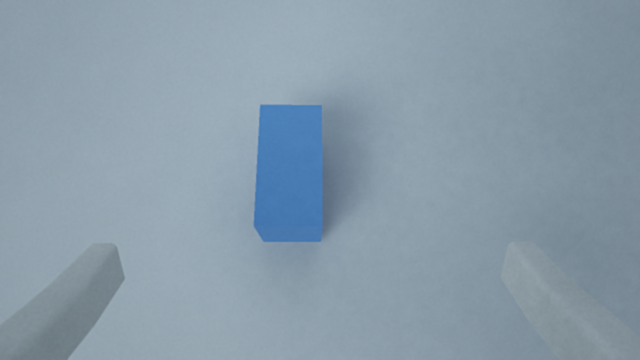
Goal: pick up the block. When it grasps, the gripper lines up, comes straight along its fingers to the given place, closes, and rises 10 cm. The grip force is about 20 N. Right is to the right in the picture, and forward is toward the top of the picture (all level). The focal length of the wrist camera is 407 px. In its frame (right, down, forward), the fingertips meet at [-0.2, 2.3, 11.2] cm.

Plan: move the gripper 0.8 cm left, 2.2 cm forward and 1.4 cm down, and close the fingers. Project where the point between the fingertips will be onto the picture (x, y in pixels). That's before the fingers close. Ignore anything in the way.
[289, 198]

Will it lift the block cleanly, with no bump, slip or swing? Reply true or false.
false
